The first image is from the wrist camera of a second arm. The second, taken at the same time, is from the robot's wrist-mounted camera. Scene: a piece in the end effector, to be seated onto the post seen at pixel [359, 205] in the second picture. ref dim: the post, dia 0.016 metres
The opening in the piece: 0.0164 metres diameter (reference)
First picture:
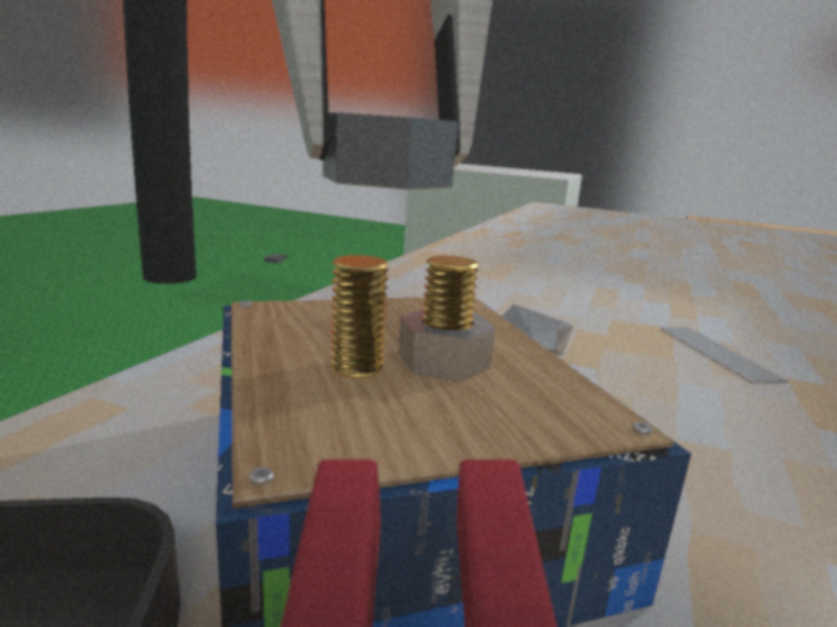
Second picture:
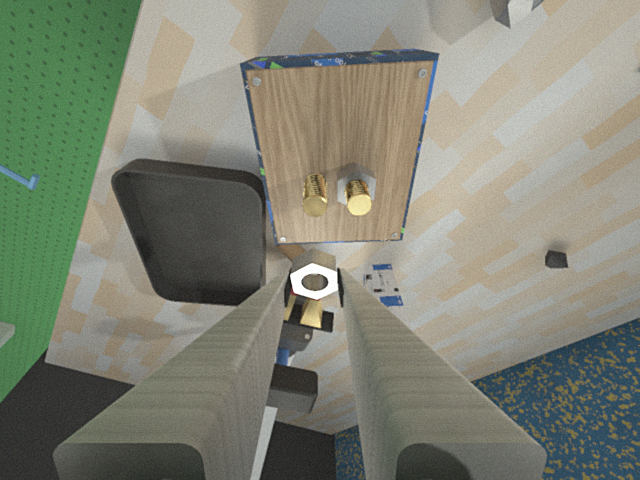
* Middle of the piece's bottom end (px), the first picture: (386, 182)
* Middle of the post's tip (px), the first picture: (452, 260)
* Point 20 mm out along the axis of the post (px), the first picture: (458, 192)
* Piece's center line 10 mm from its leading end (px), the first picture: (388, 135)
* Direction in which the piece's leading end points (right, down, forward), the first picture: [-0.07, 0.95, 0.31]
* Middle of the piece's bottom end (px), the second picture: (315, 265)
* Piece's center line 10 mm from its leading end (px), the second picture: (314, 277)
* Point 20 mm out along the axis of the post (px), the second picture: (363, 224)
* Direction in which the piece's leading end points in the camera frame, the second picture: [0.00, -0.63, 0.78]
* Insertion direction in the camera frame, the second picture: [0.00, -0.63, 0.78]
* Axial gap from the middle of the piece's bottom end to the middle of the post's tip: 24.3 mm
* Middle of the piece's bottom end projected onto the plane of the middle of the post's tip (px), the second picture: (315, 241)
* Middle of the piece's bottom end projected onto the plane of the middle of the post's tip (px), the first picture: (381, 287)
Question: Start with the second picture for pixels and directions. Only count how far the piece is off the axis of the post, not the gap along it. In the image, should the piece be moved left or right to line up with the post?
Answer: Right
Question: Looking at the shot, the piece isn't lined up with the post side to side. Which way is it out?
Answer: Left
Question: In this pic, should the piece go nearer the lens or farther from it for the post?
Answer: Nearer
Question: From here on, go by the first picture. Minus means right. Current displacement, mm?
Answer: 18.2 mm
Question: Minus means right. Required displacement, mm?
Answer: -18.2 mm
